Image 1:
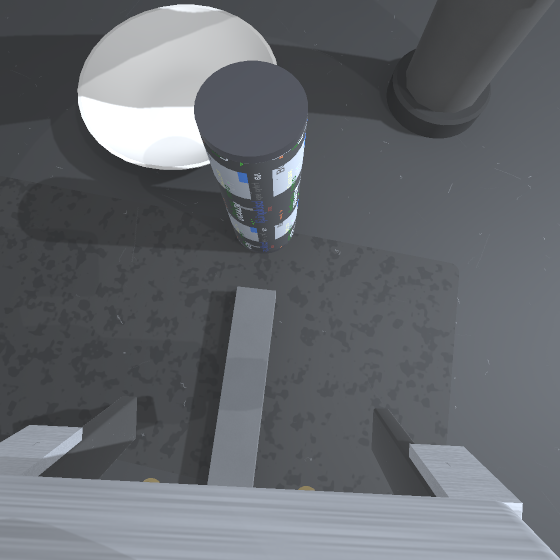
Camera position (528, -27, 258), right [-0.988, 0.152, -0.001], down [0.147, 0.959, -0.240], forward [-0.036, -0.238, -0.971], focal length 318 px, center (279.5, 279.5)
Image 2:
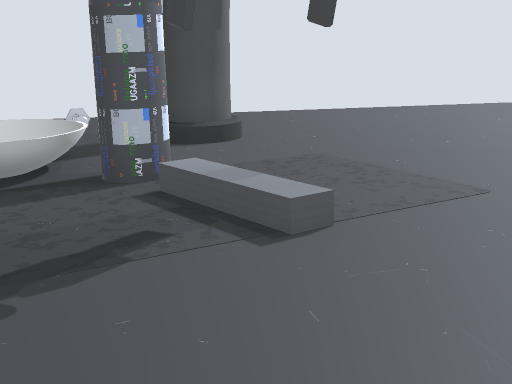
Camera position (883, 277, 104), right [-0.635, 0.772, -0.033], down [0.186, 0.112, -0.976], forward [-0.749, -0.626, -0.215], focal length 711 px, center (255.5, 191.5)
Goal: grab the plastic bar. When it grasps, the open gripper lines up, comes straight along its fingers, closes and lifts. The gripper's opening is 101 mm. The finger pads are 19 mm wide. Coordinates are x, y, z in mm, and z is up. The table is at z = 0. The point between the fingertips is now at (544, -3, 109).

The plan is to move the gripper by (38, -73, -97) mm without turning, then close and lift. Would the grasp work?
No.
